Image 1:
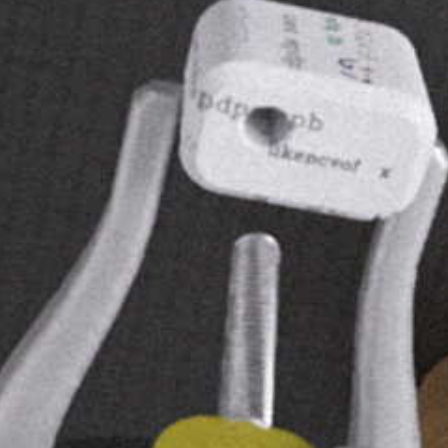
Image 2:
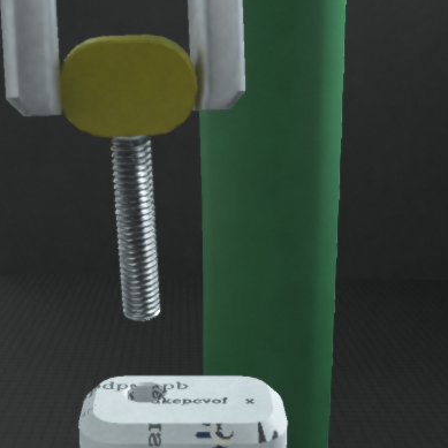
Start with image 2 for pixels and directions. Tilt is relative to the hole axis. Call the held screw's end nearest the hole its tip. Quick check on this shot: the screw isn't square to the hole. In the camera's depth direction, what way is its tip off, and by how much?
Away from the camera, 8°
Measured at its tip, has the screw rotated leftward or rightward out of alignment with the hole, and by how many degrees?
Rightward, 2°
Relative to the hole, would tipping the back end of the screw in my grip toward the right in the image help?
Yes
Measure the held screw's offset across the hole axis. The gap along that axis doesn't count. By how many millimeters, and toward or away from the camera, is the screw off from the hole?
6.4 mm toward the camera.
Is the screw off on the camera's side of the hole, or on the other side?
the camera's side
